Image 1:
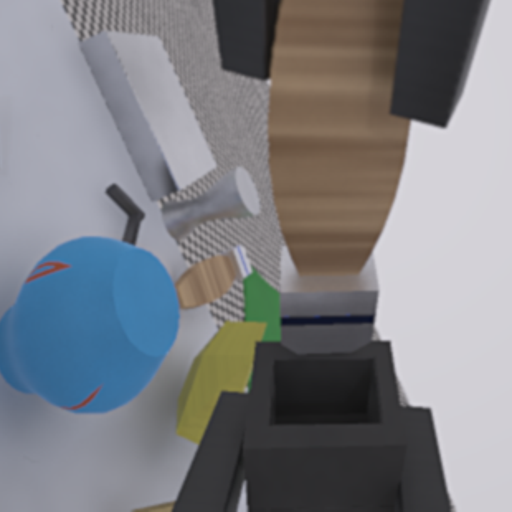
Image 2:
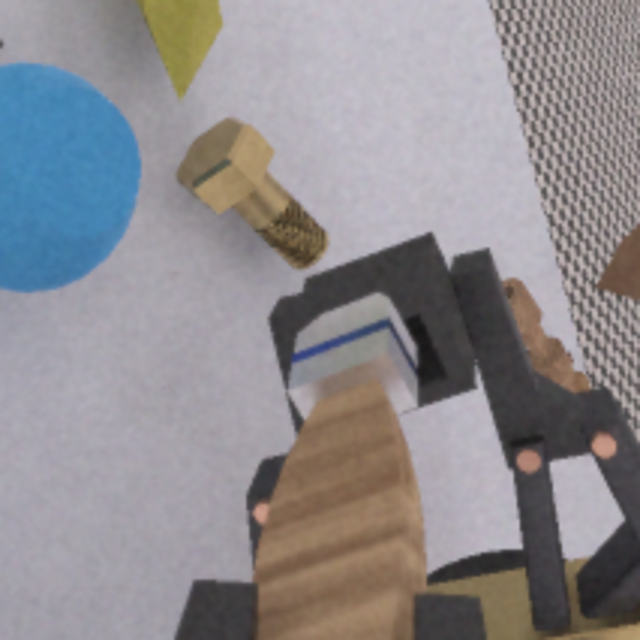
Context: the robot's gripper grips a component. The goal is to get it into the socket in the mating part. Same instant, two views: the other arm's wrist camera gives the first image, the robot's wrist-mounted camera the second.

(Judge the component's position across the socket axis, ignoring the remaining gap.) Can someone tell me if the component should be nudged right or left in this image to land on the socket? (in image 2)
It should be nudged right.
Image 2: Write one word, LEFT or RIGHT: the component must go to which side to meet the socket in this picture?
RIGHT
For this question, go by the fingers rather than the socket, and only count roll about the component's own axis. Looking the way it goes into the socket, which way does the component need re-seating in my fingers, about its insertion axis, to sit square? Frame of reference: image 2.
Clockwise
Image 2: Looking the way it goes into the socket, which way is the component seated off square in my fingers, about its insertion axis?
Counterclockwise
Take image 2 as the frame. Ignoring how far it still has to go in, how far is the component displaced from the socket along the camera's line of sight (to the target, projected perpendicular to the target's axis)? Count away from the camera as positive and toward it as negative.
-9.4 mm
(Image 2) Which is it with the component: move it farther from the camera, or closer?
Move it farther from the camera, 9.4 mm.
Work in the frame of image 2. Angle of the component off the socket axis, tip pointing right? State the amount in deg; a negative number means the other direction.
-3
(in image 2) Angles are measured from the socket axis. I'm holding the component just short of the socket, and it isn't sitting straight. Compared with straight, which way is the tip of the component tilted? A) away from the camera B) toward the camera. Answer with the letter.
B
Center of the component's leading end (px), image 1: [324, 338]
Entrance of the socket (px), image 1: [324, 388]
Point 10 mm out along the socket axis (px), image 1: [326, 354]
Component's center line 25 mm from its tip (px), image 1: [329, 256]
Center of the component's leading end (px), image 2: [358, 318]
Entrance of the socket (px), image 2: [382, 363]
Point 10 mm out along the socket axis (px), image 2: [378, 396]
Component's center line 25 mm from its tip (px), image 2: [351, 412]
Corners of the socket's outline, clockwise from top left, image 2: [317, 350], [418, 315], [447, 377], [347, 411]
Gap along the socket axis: 0.11 cm
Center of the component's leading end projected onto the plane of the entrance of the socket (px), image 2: [359, 315]
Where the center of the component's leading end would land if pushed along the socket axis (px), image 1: [324, 341]
